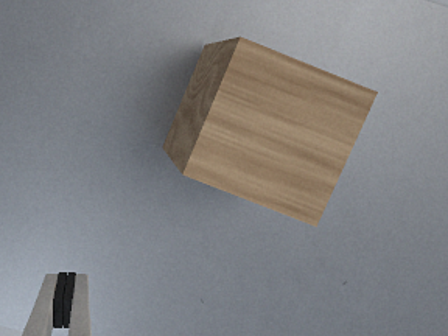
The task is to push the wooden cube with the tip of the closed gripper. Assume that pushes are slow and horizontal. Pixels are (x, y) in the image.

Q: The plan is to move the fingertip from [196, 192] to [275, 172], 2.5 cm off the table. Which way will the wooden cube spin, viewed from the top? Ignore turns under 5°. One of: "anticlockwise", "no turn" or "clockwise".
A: anticlockwise
